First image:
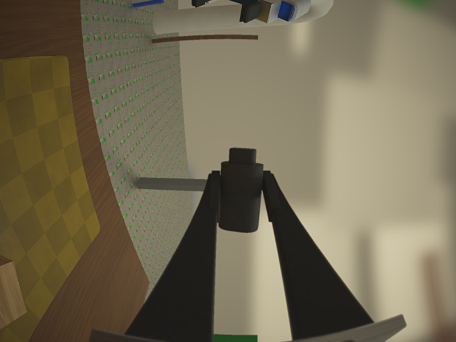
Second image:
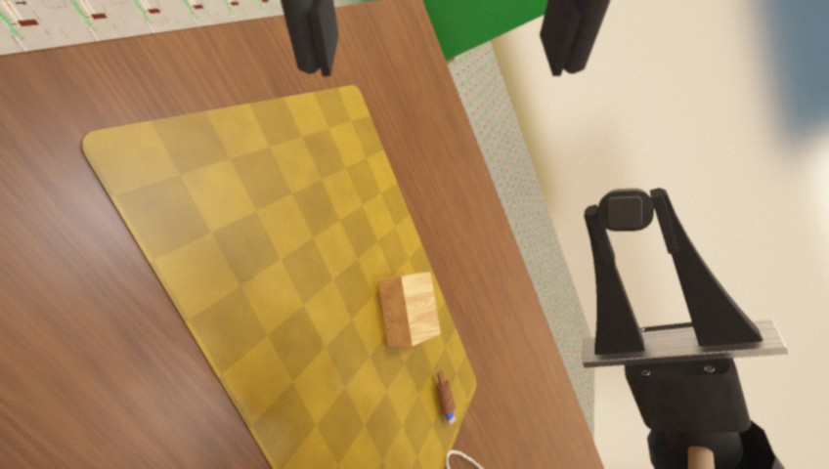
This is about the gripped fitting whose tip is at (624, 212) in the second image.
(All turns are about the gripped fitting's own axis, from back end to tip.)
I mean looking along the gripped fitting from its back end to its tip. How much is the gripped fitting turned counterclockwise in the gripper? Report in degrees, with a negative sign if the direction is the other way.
14

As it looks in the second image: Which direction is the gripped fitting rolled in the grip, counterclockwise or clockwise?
clockwise

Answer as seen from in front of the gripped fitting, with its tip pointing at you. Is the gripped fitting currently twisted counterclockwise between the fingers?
no
